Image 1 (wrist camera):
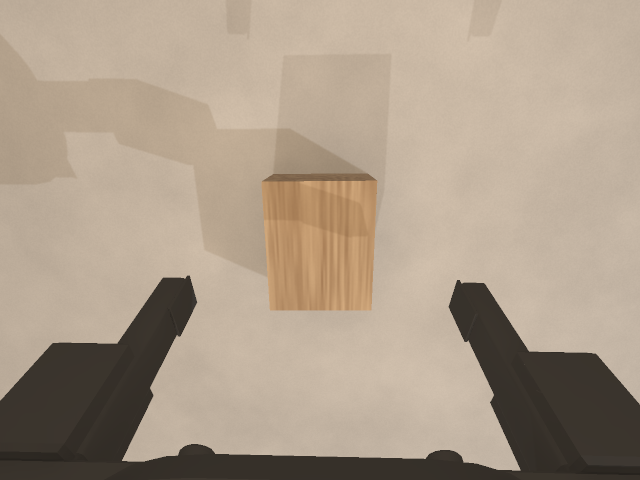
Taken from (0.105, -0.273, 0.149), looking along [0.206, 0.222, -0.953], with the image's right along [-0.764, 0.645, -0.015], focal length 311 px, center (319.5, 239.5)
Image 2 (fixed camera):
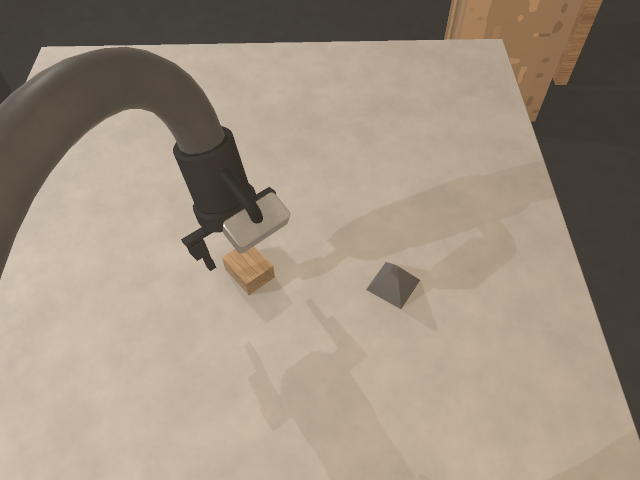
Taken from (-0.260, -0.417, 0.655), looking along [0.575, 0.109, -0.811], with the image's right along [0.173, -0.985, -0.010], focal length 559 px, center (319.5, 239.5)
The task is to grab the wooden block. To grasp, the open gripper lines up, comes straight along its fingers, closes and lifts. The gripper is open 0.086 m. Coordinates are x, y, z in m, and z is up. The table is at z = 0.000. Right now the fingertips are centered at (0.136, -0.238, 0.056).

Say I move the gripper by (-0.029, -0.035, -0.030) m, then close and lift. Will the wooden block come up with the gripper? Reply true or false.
false

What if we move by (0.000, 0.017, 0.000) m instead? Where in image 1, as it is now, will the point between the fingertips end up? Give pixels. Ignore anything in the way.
(353, 325)

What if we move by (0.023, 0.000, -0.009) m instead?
(275, 315)
